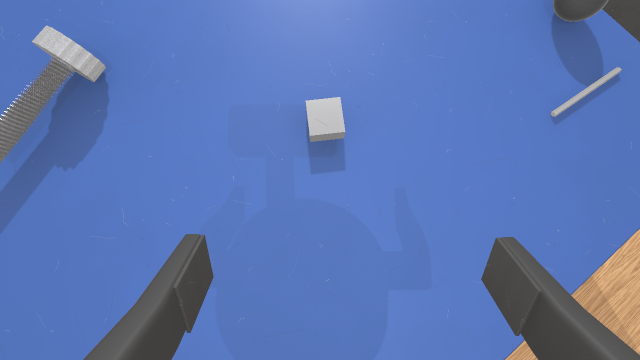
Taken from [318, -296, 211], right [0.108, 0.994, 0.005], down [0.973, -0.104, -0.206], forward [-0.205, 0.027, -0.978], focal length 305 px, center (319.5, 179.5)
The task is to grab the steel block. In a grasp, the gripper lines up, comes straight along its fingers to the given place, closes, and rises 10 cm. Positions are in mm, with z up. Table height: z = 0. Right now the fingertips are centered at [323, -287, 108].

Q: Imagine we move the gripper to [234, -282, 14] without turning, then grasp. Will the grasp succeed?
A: Yes

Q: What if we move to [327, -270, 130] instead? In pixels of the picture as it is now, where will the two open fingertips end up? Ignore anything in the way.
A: [246, 267] and [603, 270]
